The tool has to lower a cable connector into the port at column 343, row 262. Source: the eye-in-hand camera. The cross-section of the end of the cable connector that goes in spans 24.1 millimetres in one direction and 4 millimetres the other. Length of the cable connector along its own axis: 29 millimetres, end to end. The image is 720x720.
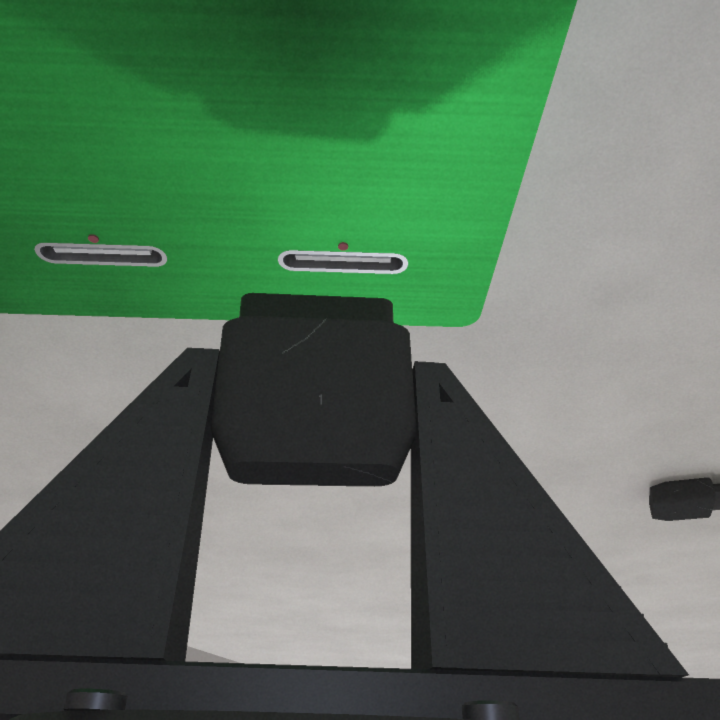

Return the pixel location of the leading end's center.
(317,302)
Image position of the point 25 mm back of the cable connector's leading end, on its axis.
(314,444)
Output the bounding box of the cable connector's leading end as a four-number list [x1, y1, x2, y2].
[241, 291, 392, 312]
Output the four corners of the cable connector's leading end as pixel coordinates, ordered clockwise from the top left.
(241,291), (392,297), (389,312), (243,307)
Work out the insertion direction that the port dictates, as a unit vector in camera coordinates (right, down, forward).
[0.02, -0.85, 0.52]
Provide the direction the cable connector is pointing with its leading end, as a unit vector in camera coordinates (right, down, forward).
[-0.02, -0.84, 0.54]
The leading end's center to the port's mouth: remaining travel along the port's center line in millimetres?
24.6 mm
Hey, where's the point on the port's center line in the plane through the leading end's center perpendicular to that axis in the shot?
(338,365)
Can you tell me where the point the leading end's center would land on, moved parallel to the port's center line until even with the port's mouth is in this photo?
(324,191)
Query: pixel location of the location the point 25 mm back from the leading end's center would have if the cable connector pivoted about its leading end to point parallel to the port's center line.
(308,446)
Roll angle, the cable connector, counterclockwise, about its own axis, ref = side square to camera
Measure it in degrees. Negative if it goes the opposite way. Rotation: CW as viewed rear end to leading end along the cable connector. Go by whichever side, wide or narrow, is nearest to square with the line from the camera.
-1
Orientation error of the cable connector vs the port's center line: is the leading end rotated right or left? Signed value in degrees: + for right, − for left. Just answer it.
-2
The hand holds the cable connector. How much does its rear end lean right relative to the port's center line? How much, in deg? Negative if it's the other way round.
+2
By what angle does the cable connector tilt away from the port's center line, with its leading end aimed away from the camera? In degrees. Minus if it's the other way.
+1
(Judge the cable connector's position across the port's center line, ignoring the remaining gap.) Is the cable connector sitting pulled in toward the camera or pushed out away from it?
Pulled in toward the camera, 18.9 mm.
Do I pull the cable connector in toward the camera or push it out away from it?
Push it out away from the camera, 18.9 mm.
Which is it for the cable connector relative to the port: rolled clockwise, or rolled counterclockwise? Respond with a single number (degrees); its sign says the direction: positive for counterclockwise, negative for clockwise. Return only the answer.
-3
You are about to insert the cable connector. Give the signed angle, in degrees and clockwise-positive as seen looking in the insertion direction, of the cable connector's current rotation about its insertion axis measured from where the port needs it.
+3°
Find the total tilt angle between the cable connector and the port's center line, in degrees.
2 degrees
